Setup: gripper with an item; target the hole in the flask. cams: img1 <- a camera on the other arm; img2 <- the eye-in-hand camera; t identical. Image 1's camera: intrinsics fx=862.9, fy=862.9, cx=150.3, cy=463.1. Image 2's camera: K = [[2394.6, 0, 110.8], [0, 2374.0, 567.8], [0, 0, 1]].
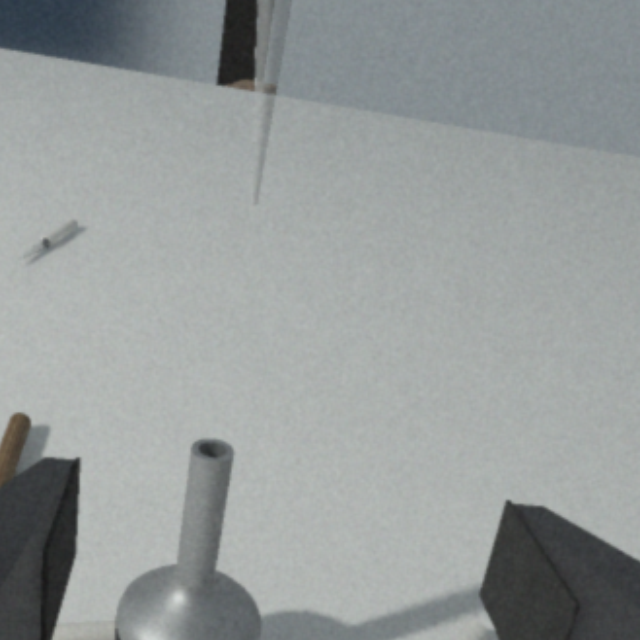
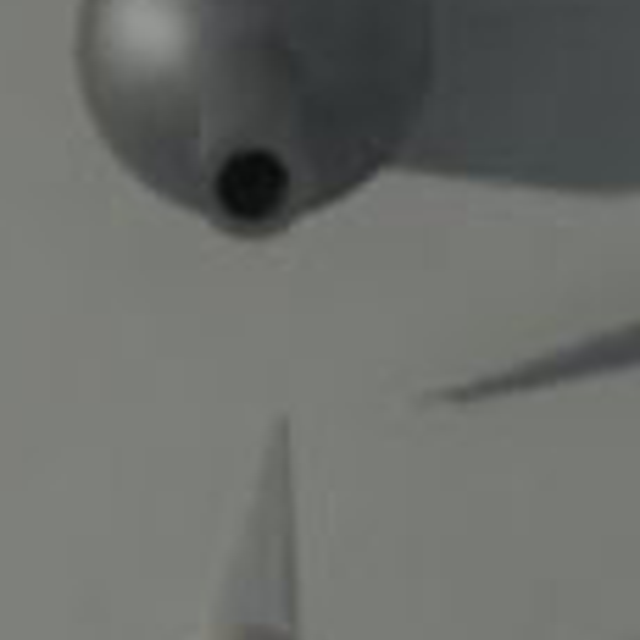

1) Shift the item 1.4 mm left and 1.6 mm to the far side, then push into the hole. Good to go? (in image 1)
Not yet. That move goes the wrong way. Tilt the item's tail end 3 degrees right and 2 degrees to the far side, pivoting on its tip. Move the item 1.4 mm left and 1.6 mm to the near side. Then push it straight in.
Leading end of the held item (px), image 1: (254, 204)
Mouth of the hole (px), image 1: (212, 449)
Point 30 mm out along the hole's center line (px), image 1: (228, 339)
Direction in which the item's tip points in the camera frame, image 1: [-0.03, 0.82, 0.57]
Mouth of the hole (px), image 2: (253, 185)
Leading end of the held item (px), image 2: (280, 420)
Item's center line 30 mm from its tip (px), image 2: (255, 604)
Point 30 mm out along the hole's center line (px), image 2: (251, 286)
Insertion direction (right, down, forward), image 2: [0.06, -0.43, 0.90]
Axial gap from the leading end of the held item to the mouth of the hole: 60.8 mm
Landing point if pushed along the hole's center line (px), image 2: (275, 183)
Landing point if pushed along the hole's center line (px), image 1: (218, 447)
